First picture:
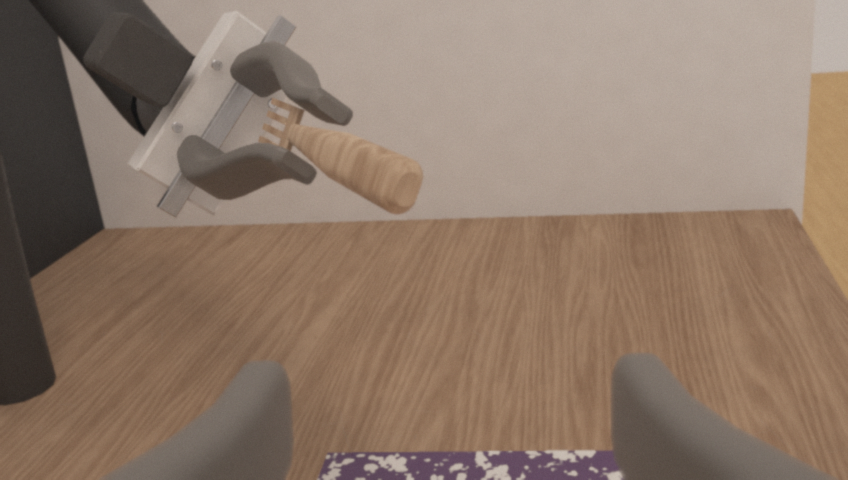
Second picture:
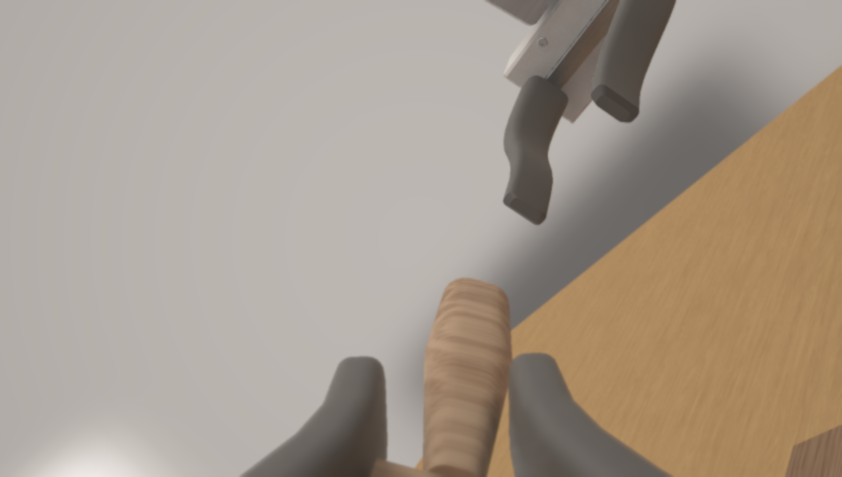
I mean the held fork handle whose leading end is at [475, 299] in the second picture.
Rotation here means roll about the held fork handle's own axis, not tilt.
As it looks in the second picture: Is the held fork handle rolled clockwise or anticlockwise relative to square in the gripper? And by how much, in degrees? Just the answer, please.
15° clockwise
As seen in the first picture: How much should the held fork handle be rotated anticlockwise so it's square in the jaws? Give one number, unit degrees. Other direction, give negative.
-15
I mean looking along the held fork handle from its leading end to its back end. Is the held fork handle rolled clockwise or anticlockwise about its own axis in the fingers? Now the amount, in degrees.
15° anticlockwise
